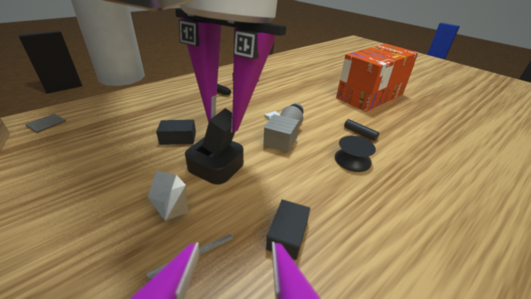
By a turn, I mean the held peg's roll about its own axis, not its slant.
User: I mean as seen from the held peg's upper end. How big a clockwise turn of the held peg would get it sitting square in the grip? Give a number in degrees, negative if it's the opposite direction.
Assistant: -1
